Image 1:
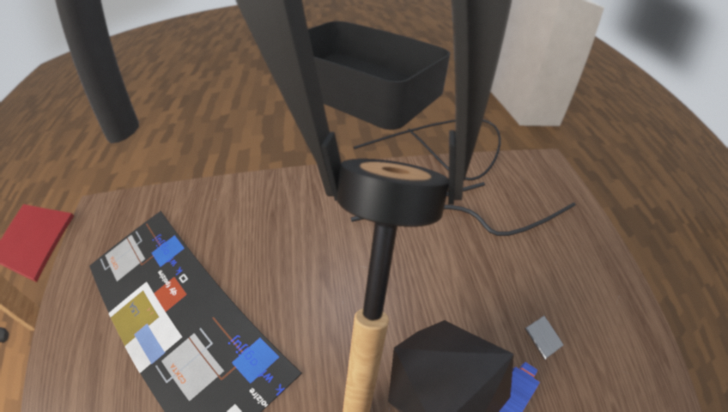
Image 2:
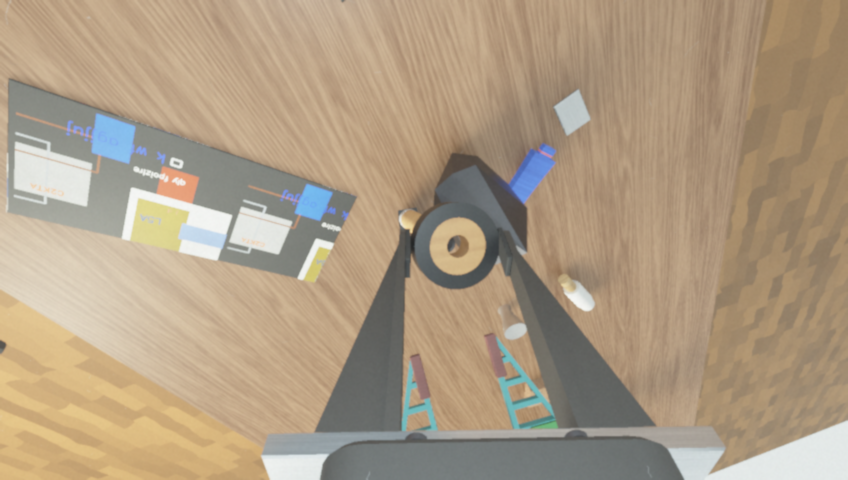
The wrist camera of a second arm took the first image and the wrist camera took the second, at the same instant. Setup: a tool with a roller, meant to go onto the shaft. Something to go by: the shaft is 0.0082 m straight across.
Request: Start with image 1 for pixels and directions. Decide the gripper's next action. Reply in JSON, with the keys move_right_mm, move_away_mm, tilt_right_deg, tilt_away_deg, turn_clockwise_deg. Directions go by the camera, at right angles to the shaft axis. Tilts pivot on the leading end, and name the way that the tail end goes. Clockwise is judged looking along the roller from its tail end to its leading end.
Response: {"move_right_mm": -0.4, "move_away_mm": -1.4, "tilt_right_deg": -1, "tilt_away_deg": -2, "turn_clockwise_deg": 0}

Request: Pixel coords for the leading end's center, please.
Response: (389, 207)

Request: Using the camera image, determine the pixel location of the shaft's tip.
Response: (386, 218)

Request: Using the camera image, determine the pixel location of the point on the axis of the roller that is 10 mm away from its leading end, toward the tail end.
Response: (394, 179)

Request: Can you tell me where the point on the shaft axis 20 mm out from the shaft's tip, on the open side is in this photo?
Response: (394, 162)

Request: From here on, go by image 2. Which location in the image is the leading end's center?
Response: (450, 242)

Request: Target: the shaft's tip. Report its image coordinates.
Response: (447, 244)

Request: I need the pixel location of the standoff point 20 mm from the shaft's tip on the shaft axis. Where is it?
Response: (459, 252)

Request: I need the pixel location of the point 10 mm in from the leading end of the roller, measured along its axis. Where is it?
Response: (456, 245)

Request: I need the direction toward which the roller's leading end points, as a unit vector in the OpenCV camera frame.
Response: [-0.18, -0.11, 0.98]

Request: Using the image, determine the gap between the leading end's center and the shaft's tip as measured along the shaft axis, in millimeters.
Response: 3.7 mm

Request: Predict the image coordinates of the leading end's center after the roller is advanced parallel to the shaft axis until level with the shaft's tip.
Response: (448, 241)

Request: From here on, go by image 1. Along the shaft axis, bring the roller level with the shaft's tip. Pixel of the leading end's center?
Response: (388, 217)
